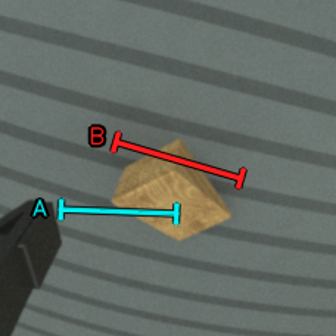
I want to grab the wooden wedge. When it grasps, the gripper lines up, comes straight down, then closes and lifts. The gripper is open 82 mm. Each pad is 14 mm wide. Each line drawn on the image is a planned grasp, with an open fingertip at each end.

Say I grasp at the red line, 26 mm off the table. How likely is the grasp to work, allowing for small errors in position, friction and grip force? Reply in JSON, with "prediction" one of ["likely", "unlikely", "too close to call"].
{"prediction": "unlikely"}
